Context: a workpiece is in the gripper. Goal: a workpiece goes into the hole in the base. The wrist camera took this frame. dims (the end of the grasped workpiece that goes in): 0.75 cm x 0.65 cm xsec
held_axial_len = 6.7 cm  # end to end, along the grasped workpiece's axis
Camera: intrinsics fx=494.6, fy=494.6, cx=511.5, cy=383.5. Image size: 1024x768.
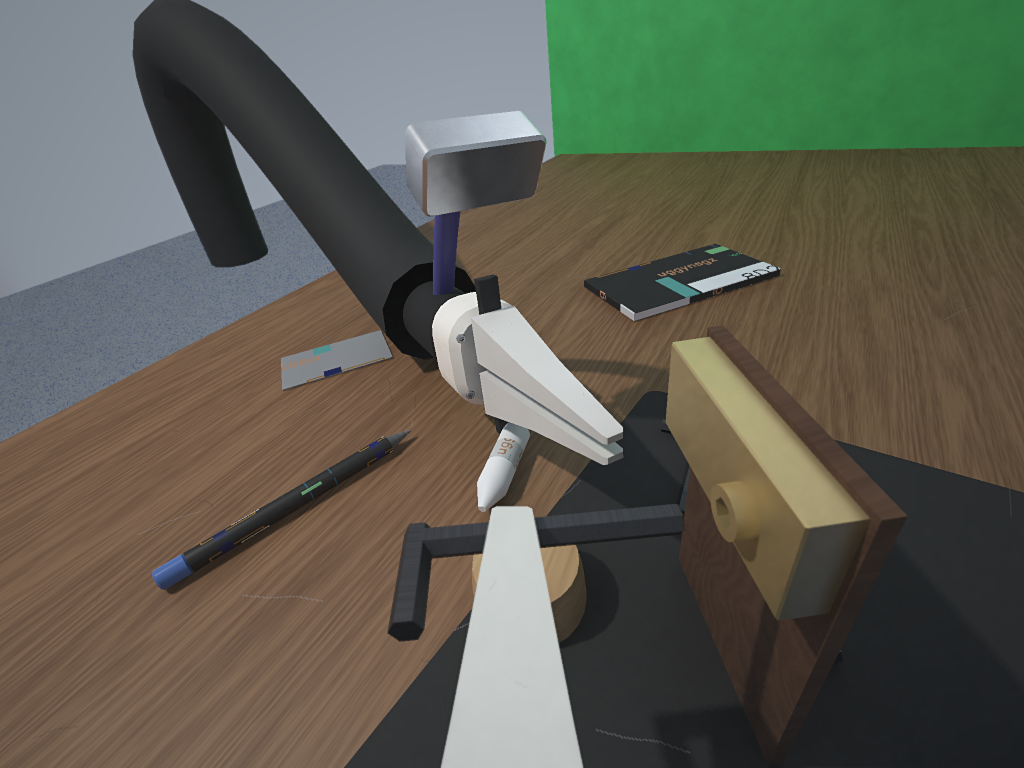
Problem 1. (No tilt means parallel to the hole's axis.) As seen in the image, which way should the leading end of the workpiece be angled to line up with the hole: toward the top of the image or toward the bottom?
top
